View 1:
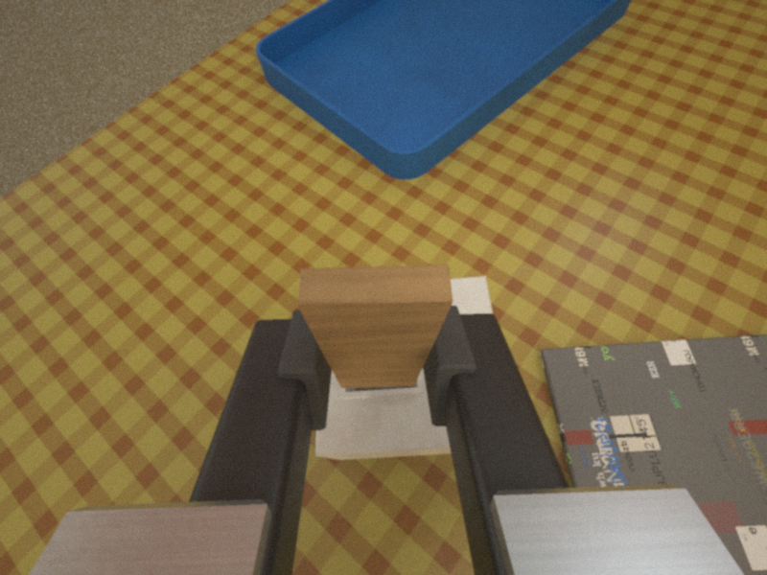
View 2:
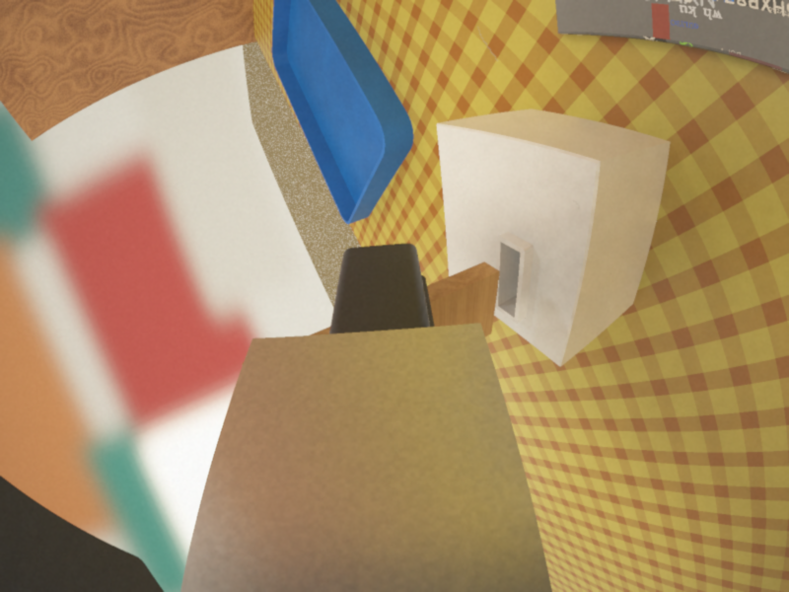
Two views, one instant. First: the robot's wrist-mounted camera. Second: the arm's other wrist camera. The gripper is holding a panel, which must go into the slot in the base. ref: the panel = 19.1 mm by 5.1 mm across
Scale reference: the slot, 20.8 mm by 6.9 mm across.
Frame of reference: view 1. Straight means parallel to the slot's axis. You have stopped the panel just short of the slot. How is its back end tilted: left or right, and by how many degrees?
Right, 4°
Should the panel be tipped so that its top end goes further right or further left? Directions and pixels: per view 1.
left
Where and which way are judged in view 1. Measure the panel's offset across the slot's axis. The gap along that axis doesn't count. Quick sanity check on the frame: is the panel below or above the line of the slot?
Below
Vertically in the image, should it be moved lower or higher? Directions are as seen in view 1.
Higher
